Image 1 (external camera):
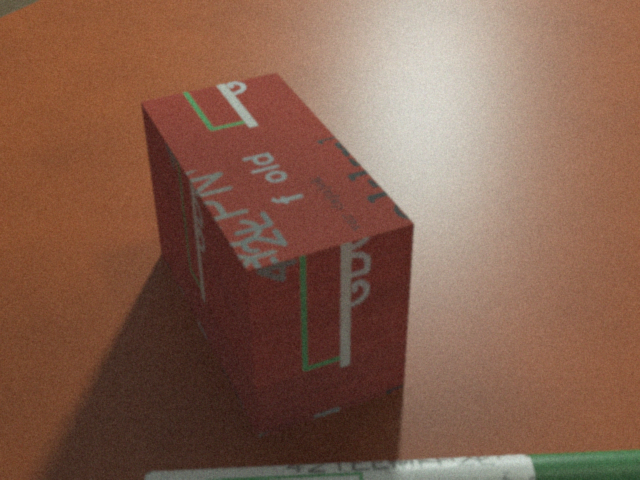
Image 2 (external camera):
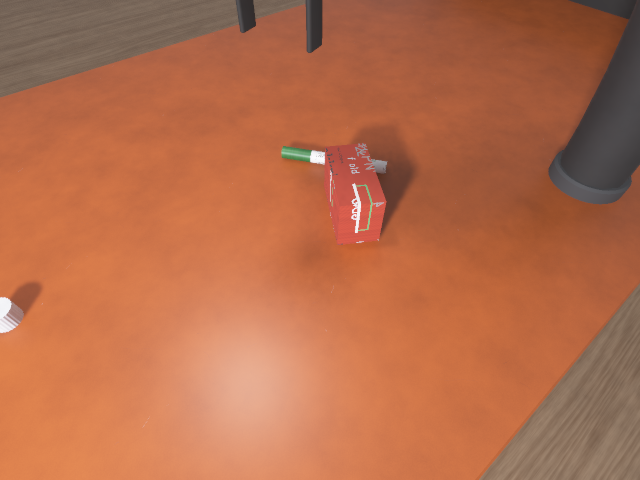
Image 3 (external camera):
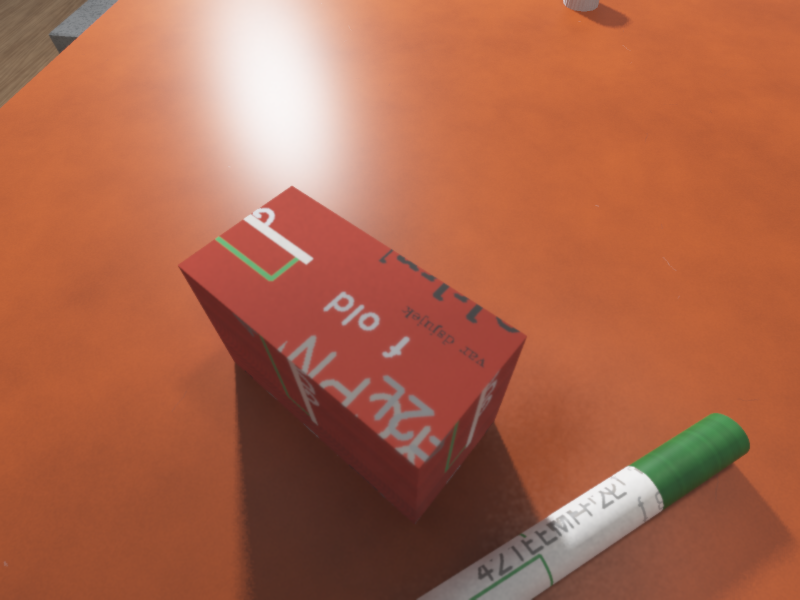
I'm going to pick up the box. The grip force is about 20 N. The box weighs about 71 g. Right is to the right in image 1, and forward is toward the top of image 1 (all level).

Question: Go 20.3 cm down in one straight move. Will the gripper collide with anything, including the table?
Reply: Yes.
